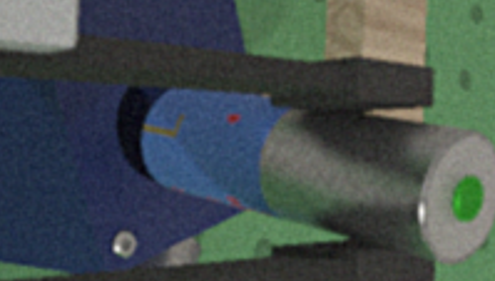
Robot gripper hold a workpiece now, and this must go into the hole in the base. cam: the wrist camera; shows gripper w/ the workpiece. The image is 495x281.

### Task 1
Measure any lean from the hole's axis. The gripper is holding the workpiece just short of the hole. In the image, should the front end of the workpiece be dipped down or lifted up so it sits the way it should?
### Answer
down
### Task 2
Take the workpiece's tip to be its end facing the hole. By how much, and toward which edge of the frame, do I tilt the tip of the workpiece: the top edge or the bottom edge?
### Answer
9.4° toward the bottom edge
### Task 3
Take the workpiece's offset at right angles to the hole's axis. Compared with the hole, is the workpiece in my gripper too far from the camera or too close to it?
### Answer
It's too close to the camera.
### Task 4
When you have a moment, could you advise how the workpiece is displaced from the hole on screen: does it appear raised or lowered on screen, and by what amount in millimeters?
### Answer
Lowered, 2.8 mm
